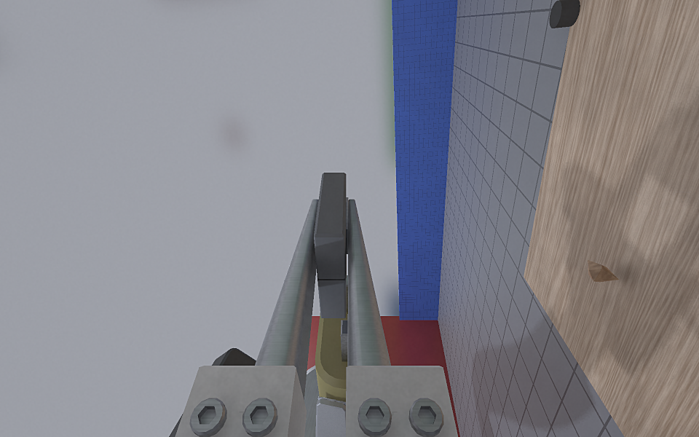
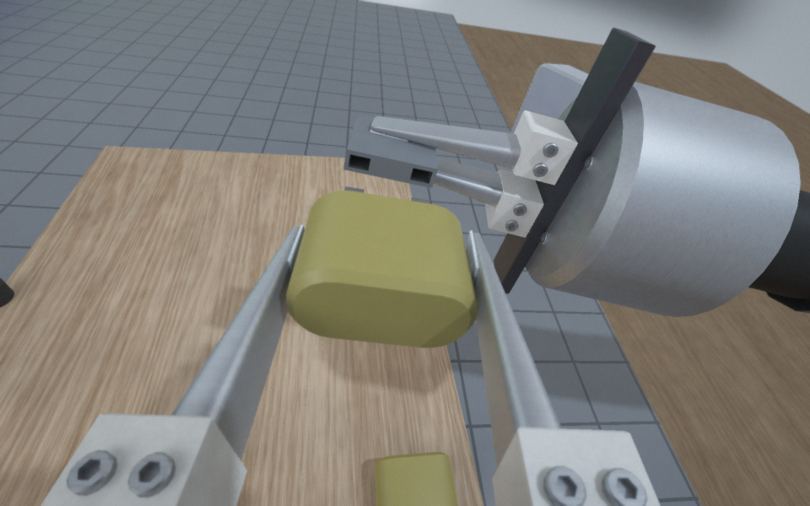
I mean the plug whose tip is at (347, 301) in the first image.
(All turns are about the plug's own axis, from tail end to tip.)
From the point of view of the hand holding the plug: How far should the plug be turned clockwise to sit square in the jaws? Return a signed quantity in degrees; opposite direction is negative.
-10.3
